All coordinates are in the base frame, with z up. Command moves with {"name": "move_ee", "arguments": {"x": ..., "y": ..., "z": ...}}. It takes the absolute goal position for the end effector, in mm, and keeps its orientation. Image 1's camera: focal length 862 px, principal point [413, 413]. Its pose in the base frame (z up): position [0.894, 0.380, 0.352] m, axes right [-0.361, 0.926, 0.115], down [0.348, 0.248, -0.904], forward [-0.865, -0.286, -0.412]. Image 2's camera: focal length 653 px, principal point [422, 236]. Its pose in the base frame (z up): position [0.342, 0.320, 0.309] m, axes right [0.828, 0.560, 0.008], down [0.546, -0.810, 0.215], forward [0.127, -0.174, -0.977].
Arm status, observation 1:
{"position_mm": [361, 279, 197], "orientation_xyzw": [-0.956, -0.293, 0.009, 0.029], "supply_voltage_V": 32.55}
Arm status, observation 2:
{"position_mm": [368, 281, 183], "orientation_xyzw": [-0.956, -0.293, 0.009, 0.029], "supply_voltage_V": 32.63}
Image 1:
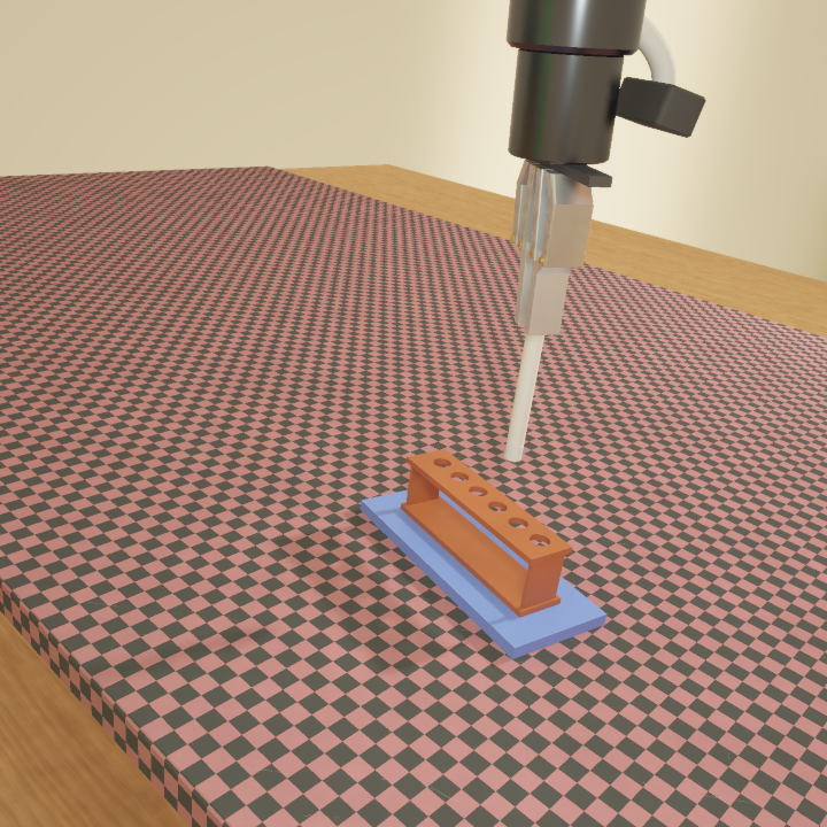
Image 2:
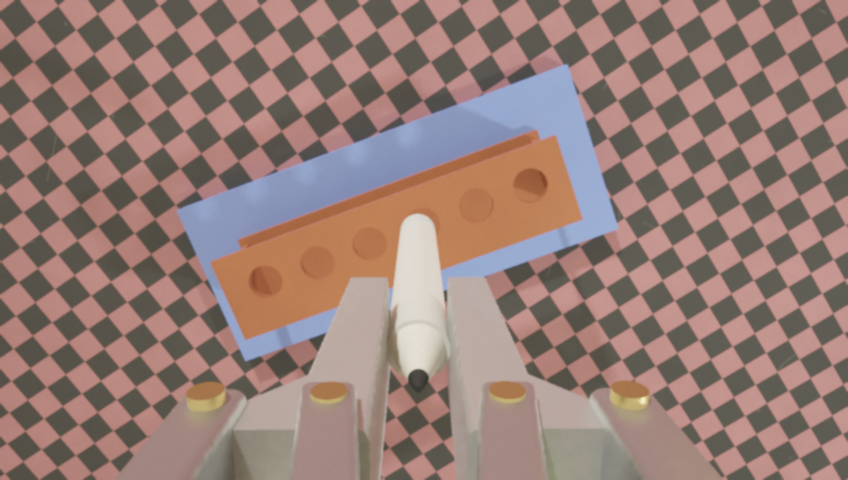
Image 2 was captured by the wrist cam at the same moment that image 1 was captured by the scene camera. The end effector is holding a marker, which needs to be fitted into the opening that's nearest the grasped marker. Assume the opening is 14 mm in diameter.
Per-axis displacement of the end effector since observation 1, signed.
[7, 2, -14]

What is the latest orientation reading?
[-0.956, -0.293, 0.009, 0.029]

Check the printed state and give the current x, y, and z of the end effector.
[368, 281, 183]
